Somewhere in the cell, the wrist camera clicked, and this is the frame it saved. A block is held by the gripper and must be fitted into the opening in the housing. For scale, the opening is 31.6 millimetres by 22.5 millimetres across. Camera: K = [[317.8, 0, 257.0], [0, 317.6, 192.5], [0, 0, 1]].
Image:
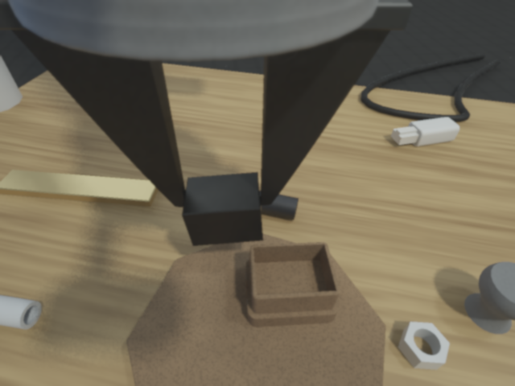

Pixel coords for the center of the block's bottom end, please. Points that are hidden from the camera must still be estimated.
(228, 224)
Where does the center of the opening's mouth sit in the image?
(292, 267)
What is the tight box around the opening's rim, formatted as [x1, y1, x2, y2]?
[253, 244, 336, 295]
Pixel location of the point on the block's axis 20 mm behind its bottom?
(222, 194)
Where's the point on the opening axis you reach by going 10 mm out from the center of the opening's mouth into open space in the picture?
(295, 254)
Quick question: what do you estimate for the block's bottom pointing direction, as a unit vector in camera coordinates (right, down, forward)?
[0.07, 0.70, 0.71]
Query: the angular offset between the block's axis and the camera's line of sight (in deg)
40°
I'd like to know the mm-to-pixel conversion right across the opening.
2.4
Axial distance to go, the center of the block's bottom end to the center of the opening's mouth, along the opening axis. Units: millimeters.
2 mm
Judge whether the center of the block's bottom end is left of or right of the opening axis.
Left
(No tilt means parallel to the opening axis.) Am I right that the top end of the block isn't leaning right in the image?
Yes
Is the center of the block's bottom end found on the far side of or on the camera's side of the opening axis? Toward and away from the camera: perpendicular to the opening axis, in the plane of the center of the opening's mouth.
Far side
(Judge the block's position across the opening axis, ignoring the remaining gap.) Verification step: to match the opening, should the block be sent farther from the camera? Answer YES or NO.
NO
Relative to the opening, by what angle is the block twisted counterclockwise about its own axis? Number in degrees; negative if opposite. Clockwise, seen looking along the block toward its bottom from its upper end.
-1
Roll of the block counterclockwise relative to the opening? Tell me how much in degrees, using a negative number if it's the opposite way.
-1
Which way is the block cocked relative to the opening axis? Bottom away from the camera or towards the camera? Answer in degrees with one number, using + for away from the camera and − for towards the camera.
+1
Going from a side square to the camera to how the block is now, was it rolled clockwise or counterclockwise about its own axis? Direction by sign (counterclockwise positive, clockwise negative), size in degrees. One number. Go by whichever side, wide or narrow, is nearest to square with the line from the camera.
-10
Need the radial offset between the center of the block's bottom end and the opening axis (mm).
35 mm
